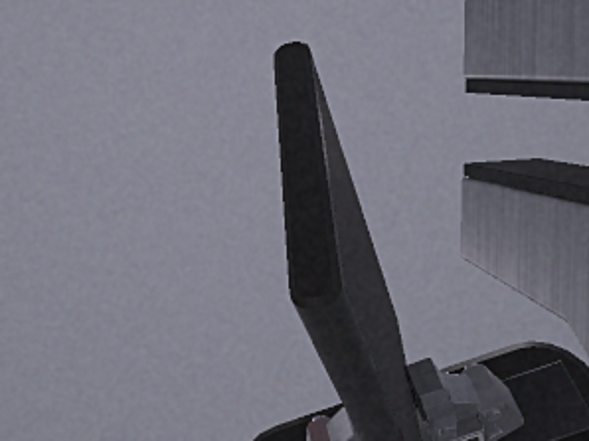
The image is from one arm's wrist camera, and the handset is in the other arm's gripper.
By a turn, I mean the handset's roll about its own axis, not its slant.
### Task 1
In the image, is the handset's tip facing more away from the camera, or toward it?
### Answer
Toward
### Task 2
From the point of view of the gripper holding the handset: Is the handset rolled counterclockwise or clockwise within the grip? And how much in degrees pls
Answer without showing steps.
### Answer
Counterclockwise, 10°
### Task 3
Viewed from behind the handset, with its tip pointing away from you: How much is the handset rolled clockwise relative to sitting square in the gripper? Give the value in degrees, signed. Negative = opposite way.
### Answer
-10
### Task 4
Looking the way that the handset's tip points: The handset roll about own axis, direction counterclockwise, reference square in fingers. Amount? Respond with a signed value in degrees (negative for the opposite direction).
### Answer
+10
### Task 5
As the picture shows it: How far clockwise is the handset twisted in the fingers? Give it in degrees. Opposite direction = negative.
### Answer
+10
